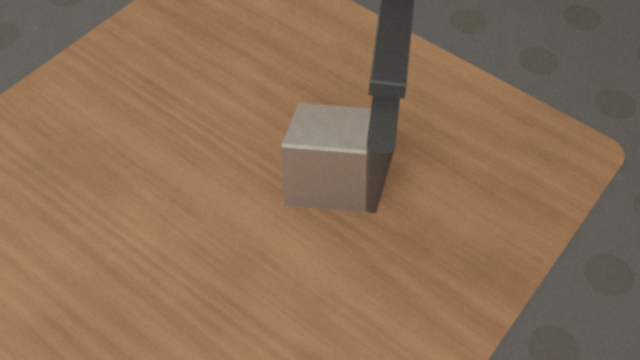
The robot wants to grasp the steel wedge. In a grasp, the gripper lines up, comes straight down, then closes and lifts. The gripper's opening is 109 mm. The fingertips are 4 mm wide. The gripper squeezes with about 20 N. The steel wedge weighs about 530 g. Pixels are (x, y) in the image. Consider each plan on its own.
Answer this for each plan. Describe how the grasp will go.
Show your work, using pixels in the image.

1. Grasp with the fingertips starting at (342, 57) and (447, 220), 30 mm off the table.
Way in: clear.
Between the pads: nothing. They close 6 mm to the side of it.
Answer: The fingers miss it, and close on air.

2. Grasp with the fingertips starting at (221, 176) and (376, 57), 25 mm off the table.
Way in: clear.
The fingers overlap it by 3 mm from their tips.
They meet a corner or a slope.
That's too steep for friction to hold.
Answer: It slips out as the fingers close.
